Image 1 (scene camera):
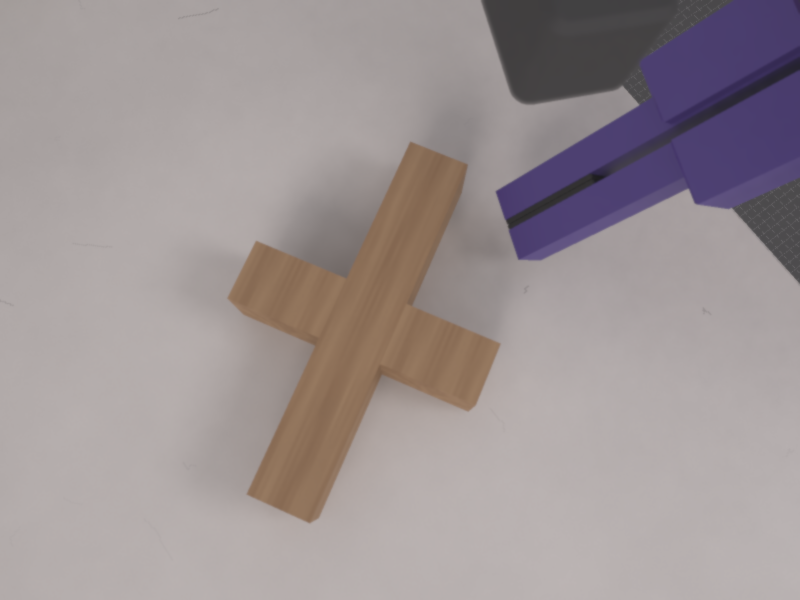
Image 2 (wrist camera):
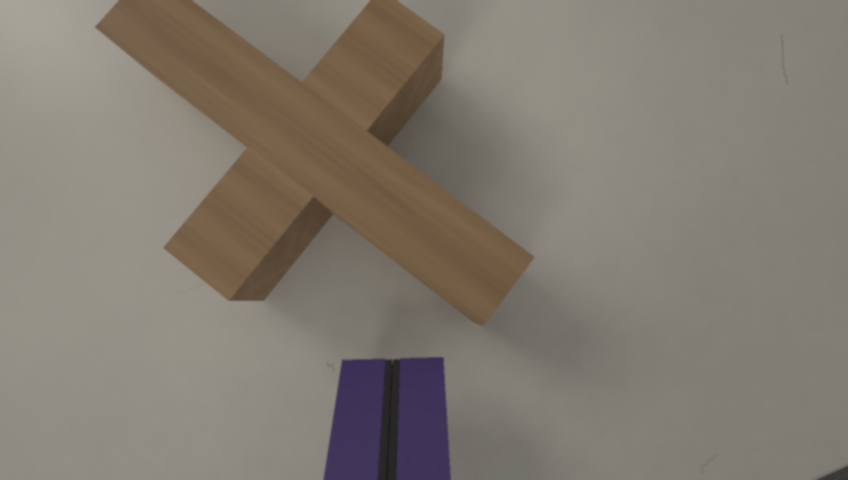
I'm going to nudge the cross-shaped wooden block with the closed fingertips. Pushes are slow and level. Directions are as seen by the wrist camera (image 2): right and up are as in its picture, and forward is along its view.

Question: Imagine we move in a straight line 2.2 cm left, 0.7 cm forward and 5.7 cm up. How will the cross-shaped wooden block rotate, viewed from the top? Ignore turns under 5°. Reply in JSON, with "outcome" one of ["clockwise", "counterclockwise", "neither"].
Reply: {"outcome": "neither"}

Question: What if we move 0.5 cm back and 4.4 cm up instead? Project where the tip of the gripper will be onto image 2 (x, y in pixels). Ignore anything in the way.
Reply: (393, 222)
